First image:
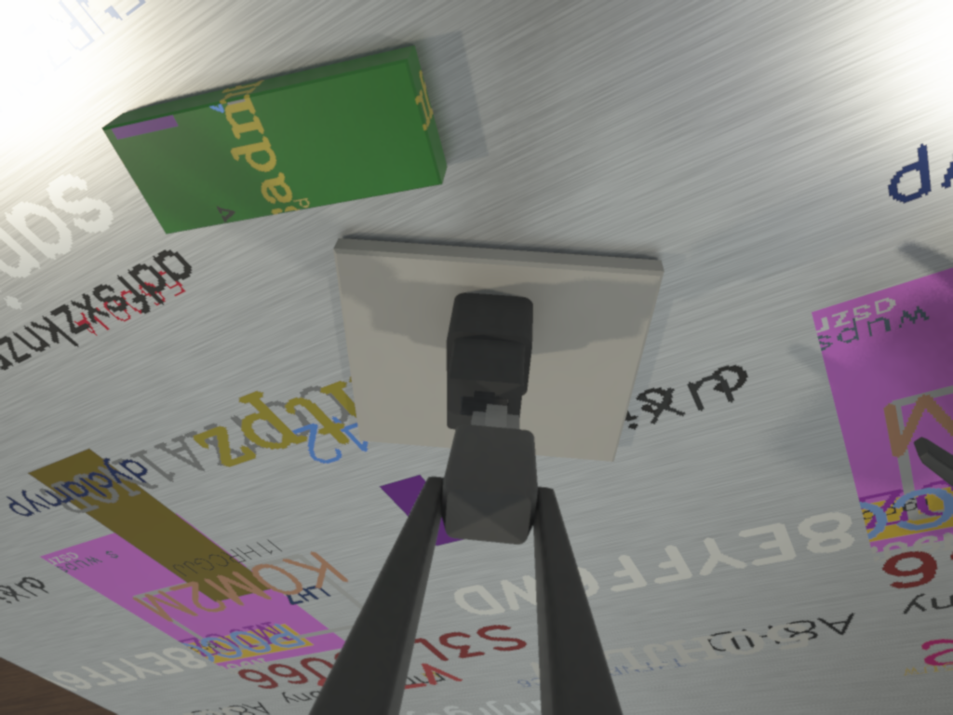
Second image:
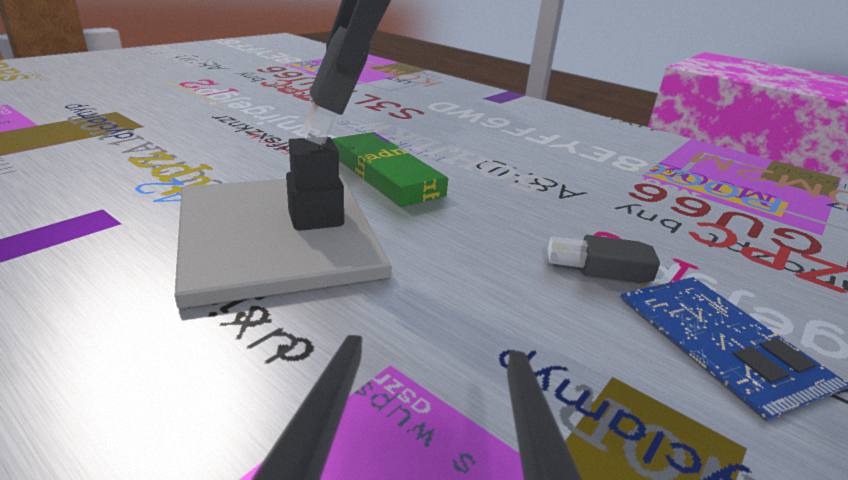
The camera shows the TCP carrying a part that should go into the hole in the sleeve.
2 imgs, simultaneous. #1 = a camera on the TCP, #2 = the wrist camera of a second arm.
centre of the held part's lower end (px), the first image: [495, 425]
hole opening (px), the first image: [483, 407]
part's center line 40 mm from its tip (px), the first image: [488, 505]
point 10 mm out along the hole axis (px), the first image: [480, 436]
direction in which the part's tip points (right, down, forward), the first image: [0.06, -0.28, 0.96]
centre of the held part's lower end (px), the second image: [310, 137]
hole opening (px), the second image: [313, 145]
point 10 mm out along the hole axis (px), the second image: [312, 122]
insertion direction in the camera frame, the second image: [-0.07, 0.86, 0.51]
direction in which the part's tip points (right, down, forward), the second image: [-0.46, 0.83, 0.33]
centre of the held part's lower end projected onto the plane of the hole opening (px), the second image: [311, 148]
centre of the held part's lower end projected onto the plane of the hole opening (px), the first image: [496, 412]

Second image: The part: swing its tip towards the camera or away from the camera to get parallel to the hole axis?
away

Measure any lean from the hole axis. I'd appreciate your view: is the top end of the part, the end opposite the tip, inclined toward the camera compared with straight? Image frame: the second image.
No

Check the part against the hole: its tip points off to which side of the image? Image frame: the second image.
Left

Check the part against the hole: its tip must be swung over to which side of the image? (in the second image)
Right

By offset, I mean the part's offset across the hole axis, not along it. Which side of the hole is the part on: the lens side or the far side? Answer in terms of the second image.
the lens side

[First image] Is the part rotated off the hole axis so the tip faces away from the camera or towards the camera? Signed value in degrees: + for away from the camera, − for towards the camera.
24.6

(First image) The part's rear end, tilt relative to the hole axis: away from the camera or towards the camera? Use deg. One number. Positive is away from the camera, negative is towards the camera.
-24.6
